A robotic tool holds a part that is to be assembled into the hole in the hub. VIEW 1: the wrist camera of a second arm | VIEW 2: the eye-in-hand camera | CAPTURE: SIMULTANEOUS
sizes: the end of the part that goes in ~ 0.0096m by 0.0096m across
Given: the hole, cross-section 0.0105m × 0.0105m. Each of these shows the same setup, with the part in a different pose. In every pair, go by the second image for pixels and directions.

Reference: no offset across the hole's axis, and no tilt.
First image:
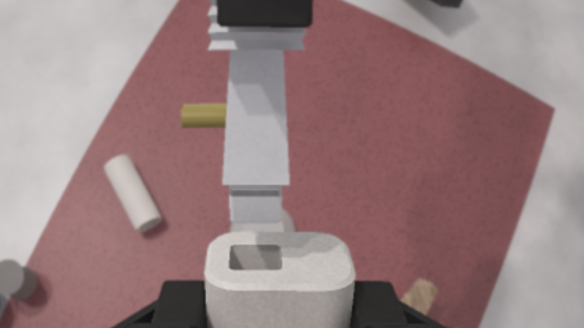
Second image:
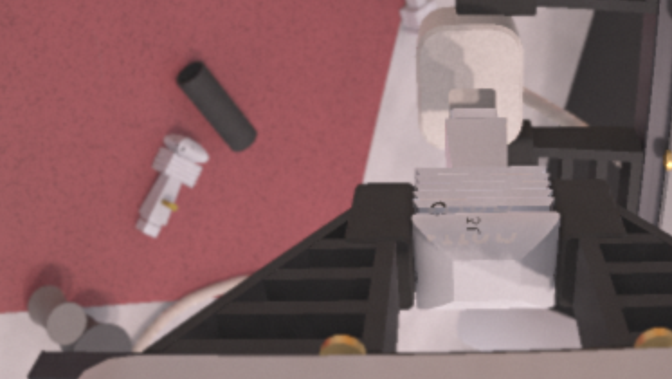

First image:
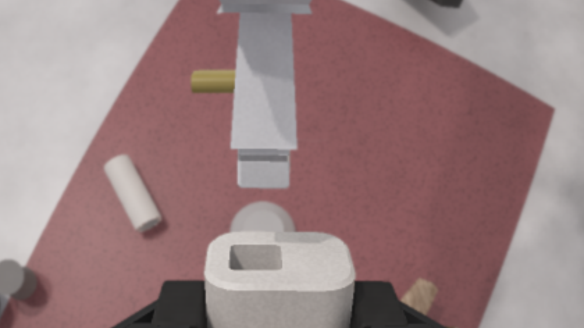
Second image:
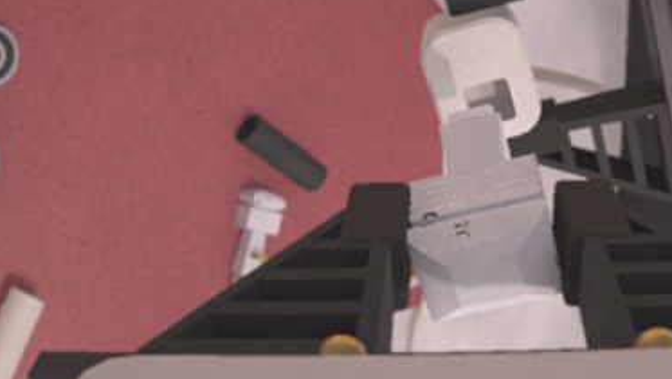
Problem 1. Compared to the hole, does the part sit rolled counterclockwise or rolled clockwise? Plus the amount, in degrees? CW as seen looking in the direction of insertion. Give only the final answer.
Clockwise, 2 deg
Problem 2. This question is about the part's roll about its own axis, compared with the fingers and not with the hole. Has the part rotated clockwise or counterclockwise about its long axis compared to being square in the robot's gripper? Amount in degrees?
Counterclockwise, 14 deg
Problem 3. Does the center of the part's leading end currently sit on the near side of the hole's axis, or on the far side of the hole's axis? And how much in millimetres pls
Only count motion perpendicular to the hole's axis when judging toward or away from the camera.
Near side, 1.0 mm
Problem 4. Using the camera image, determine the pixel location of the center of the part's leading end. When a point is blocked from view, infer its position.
(474, 128)
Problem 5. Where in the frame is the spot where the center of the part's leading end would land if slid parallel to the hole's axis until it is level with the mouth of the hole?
(472, 101)
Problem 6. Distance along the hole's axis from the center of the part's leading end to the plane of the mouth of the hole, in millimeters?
15.2 mm

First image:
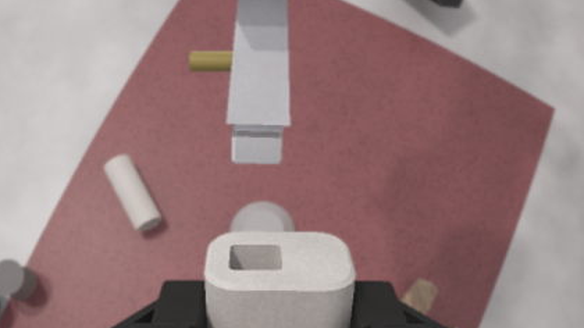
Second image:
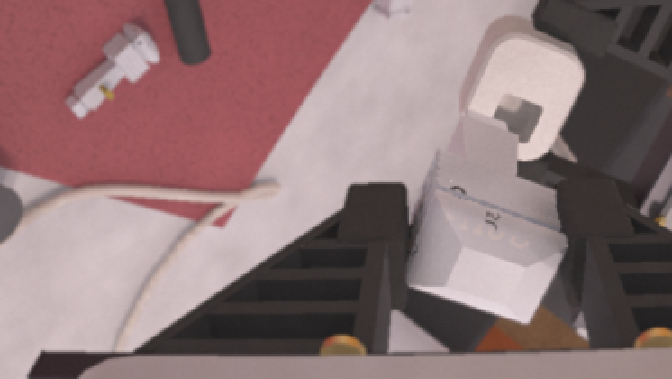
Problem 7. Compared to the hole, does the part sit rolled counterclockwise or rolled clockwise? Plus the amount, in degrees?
Counterclockwise, 1 deg
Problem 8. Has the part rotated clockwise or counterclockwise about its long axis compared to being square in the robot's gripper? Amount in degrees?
Clockwise, 22 deg
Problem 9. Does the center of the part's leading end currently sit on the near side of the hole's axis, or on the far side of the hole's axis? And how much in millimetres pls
Near side, 5.3 mm
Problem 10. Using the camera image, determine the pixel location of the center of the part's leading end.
(478, 134)
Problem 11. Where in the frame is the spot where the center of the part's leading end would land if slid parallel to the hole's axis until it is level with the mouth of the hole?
(475, 103)
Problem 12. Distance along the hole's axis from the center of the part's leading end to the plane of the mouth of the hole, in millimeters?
17.6 mm

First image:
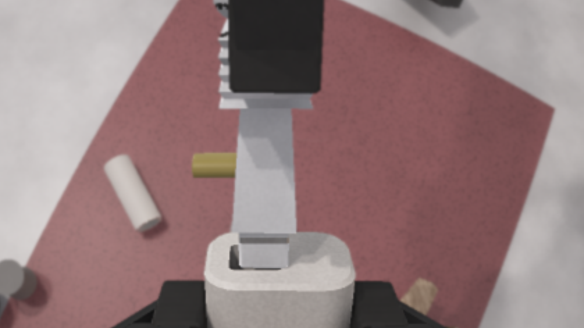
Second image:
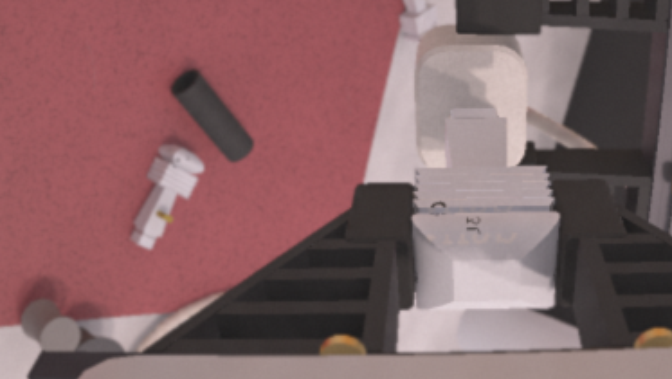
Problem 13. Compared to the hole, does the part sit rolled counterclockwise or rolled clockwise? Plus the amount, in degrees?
0 deg
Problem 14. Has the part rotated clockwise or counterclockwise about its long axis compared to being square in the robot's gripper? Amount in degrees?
0 deg
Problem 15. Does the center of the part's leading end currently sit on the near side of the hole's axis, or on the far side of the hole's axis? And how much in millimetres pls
Near side, 1.6 mm
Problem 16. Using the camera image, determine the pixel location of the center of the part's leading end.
(474, 128)
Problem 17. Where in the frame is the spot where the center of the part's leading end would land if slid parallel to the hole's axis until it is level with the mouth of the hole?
(474, 128)
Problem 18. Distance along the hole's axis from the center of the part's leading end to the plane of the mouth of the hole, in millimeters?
0.2 mm

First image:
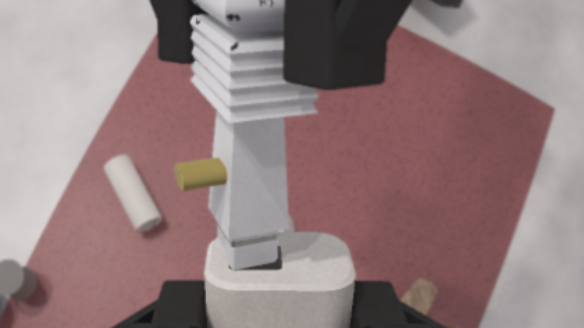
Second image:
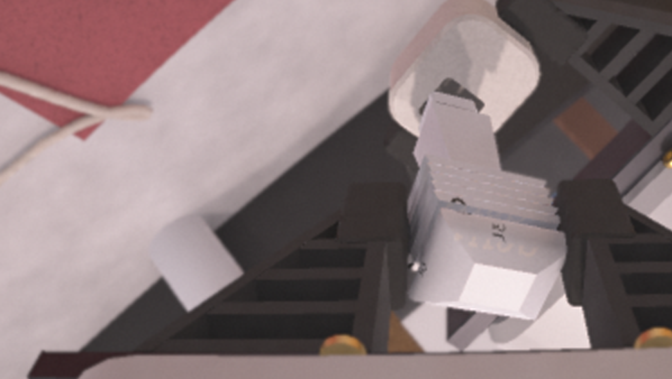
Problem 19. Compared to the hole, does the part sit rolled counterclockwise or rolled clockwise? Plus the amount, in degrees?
Counterclockwise, 21 deg
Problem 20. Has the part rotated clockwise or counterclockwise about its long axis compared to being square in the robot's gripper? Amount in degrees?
Clockwise, 20 deg
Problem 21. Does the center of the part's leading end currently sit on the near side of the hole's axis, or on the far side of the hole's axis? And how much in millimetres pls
Far side, 1.1 mm
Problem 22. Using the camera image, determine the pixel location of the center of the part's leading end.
(445, 114)
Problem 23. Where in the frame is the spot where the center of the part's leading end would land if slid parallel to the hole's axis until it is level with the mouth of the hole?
(445, 113)
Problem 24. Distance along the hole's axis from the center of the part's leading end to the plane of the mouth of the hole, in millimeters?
0.7 mm
